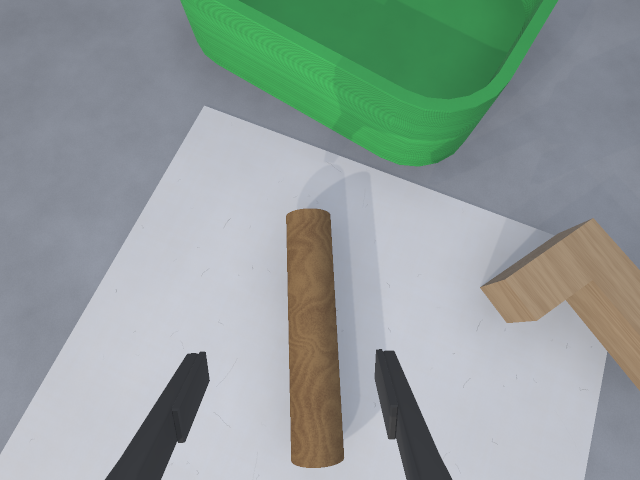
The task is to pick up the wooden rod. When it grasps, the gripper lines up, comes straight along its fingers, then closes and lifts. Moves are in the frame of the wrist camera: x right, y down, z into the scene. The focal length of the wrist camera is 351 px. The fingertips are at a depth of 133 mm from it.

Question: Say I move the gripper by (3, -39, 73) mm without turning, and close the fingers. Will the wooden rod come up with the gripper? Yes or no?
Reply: No

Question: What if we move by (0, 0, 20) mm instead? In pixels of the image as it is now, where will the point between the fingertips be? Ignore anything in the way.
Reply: (295, 348)

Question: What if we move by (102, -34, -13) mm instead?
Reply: (587, 279)

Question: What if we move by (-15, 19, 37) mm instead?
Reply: (266, 377)

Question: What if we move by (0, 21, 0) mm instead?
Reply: (291, 421)
